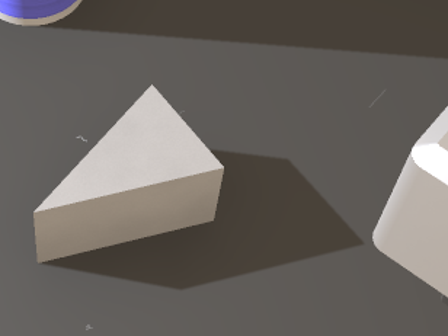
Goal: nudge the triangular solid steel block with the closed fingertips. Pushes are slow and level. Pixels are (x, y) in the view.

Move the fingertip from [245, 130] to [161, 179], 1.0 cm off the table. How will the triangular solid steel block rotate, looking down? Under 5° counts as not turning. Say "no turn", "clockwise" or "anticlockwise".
no turn
